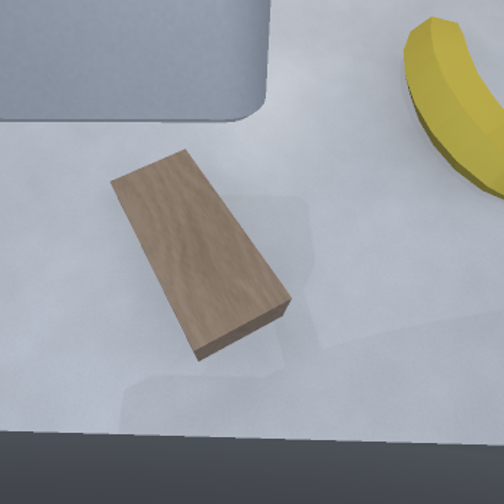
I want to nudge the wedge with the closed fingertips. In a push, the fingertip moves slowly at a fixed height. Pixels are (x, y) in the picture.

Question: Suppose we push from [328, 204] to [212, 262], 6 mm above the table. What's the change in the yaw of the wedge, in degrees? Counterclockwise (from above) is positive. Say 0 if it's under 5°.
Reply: 0
